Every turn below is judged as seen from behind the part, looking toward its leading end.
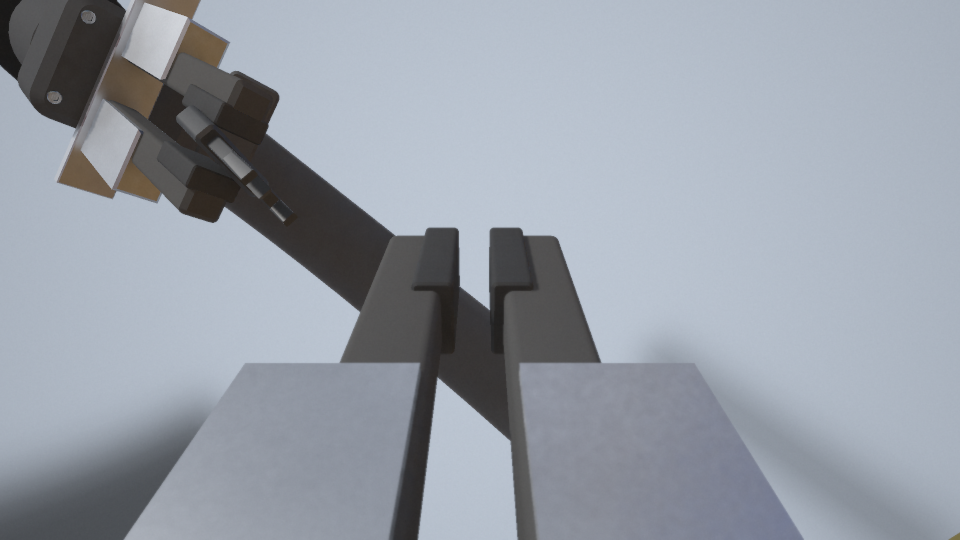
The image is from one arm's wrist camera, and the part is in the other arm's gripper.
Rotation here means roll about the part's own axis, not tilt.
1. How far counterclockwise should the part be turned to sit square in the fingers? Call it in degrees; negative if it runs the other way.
-23
